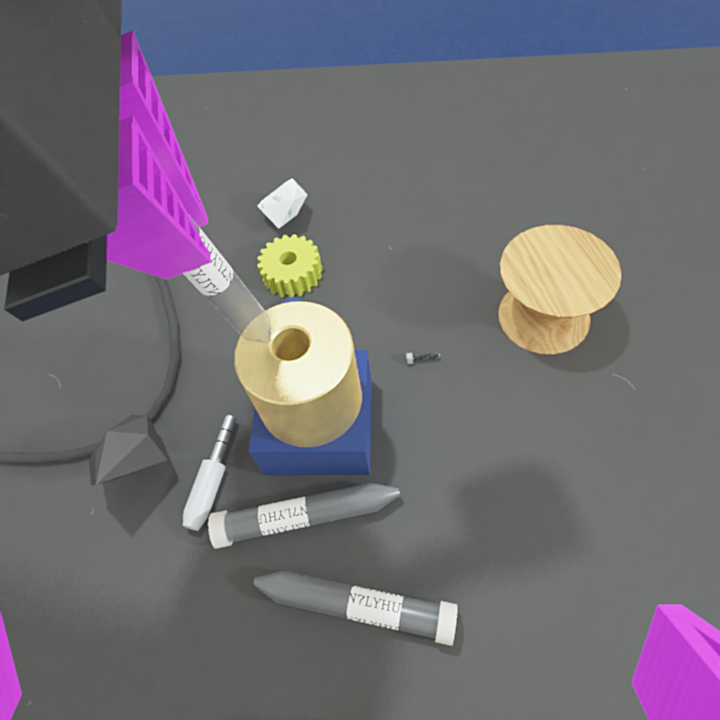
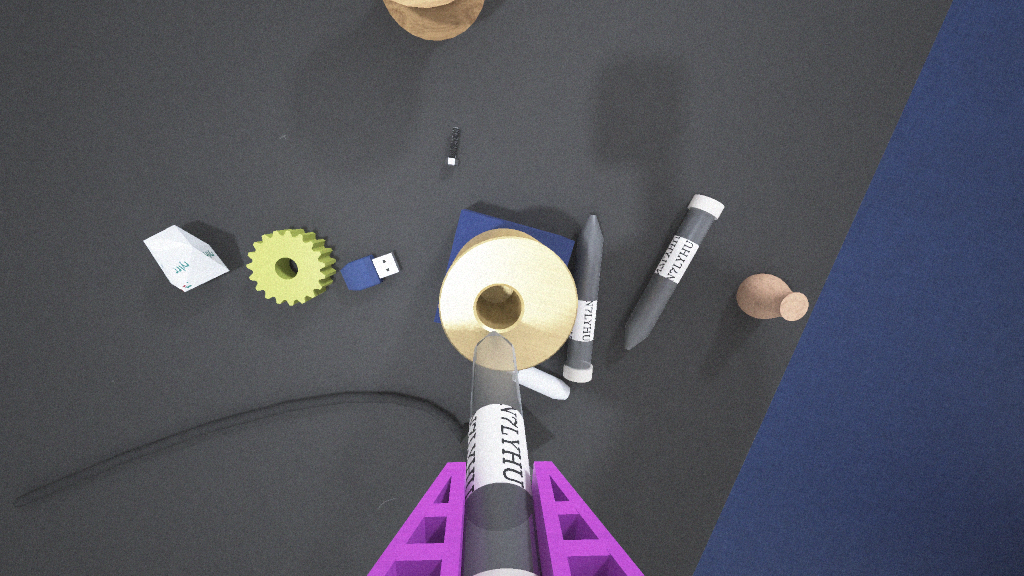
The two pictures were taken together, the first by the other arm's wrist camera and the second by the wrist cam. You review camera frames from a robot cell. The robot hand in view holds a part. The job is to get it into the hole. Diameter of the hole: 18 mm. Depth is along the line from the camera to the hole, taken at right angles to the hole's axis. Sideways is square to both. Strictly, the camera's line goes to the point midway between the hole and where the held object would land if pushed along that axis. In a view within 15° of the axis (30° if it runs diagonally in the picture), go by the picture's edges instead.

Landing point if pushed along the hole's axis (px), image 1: (269, 344)
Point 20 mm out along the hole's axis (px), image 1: (281, 318)
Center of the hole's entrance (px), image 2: (499, 308)
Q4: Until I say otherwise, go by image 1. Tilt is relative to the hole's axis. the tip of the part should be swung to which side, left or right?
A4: left
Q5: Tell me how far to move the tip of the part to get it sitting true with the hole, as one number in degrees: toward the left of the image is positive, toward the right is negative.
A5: 11°
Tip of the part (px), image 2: (493, 335)
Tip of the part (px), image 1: (267, 340)
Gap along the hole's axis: 4 mm
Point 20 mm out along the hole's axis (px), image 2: (500, 323)
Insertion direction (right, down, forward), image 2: [-0.06, -0.21, 0.98]
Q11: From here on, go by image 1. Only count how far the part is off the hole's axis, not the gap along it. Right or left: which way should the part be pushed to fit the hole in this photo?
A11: It should be pushed to the right.
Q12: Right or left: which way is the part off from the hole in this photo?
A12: It's off to the left.
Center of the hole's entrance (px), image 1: (290, 342)
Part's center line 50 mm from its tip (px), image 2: (496, 427)
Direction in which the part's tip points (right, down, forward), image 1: [0.27, 0.45, 0.85]
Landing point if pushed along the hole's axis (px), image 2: (493, 332)
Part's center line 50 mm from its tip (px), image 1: (214, 278)
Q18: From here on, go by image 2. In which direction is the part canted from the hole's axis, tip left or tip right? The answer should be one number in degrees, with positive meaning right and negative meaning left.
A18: +1
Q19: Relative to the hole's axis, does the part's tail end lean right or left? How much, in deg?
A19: Left, 1°
